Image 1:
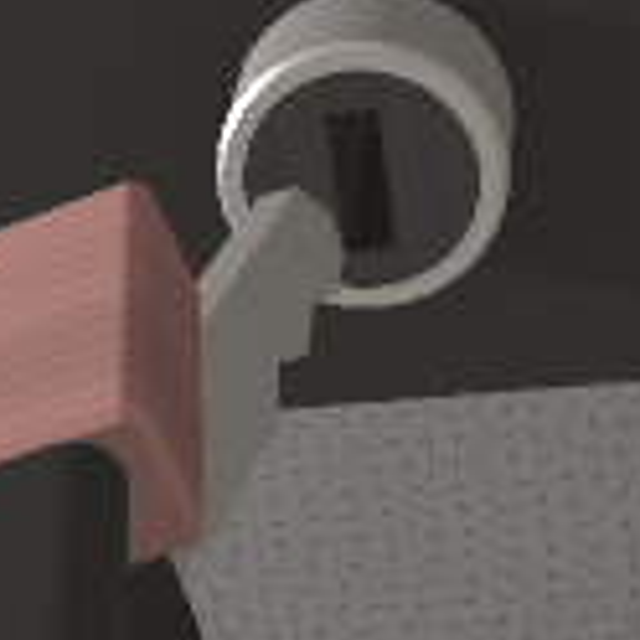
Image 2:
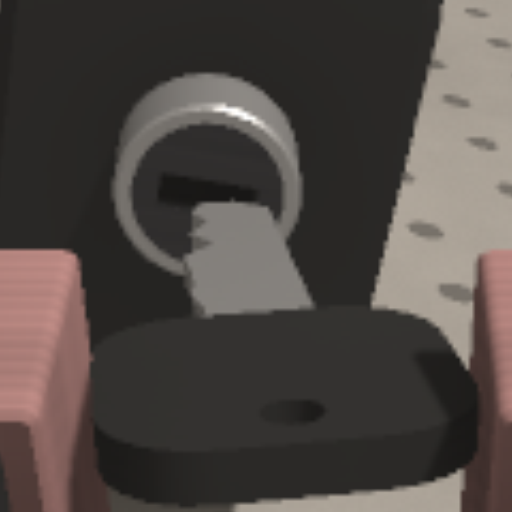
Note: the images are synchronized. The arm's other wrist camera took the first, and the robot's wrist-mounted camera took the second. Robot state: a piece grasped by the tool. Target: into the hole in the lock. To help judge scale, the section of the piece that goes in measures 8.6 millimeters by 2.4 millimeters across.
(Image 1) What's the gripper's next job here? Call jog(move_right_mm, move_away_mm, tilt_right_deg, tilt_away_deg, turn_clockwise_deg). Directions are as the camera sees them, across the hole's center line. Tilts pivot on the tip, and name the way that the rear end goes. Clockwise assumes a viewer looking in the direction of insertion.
jog(1.9, 0.0, 11, 0, 12)
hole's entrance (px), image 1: (361, 182)
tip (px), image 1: (317, 237)
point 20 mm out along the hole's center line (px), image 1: (330, 348)
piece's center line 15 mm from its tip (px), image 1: (239, 357)
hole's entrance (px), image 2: (207, 196)
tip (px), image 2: (217, 215)
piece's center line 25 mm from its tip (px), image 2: (246, 300)
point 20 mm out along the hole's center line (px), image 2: (207, 293)
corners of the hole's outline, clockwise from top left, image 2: (161, 172), (259, 189), (253, 219), (156, 203)
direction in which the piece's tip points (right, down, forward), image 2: [-0.16, -0.37, 0.91]
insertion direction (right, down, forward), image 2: [-0.07, -0.52, 0.85]
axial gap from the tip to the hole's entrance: 7.9 mm
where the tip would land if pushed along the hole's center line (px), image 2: (217, 180)
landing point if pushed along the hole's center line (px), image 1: (330, 176)

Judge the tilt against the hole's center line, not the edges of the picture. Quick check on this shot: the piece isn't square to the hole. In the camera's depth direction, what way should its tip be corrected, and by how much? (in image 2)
Toward the camera, 10°

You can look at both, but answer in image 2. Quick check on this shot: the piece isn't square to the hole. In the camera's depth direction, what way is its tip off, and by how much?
Away from the camera, 10°

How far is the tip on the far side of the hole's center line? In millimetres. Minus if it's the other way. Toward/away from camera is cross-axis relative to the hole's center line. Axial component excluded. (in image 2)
-1.7

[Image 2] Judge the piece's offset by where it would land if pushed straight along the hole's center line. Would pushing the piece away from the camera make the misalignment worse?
No
